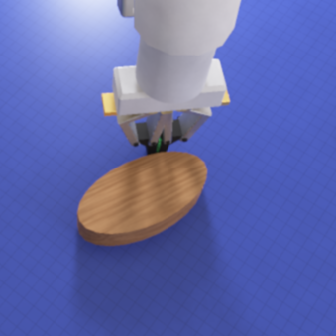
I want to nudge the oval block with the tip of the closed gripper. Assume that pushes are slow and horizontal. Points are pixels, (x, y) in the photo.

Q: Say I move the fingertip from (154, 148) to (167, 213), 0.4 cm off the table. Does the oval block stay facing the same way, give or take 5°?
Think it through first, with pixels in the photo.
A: In the photo, it goes mostly down.
The center of mass is at (142, 197). Projected to the push's height, it's at (141, 202).
The push's line passes right of the center of mass.
Pushing down, right of the center of mass, turns it clockwise.
Answer: No.
